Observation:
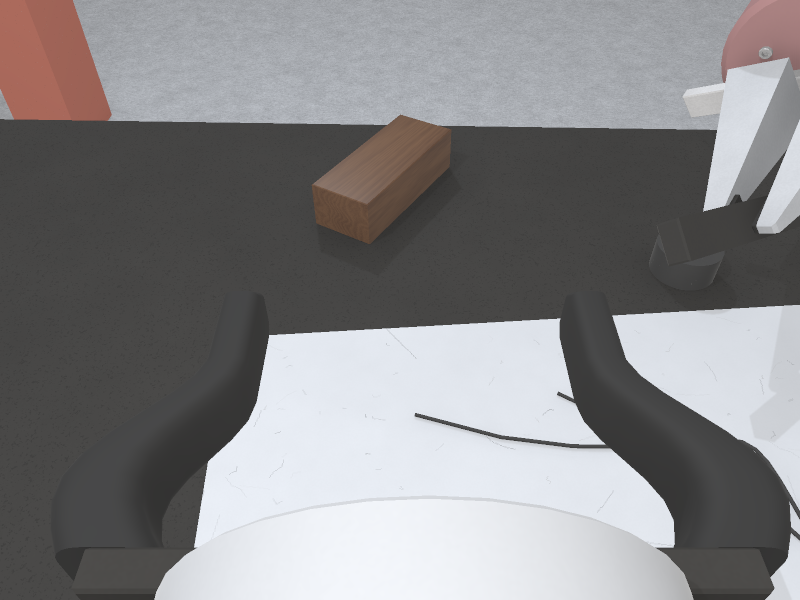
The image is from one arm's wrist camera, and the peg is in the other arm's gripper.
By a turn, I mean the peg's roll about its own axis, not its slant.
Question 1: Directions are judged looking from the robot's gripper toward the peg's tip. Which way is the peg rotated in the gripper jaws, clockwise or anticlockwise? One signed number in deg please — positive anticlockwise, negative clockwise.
-15
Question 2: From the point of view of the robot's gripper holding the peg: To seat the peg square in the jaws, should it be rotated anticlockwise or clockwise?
anticlockwise
